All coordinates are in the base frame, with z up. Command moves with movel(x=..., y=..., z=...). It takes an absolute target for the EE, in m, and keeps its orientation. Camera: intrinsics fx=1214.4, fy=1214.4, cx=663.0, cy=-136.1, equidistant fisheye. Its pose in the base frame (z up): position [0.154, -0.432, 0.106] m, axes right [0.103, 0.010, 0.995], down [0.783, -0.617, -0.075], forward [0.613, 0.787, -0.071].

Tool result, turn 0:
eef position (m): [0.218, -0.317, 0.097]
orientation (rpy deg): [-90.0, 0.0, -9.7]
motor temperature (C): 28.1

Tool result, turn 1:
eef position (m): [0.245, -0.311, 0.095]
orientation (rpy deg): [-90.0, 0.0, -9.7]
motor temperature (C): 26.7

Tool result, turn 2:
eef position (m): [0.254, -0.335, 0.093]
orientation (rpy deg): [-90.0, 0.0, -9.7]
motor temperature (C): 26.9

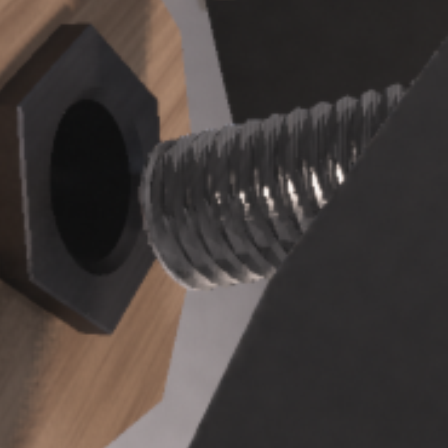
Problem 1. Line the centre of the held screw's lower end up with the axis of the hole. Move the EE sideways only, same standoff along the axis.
movel(x=0.247, y=-0.335, z=0.093)
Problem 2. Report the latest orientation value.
[-90.0, 0.0, -9.7]
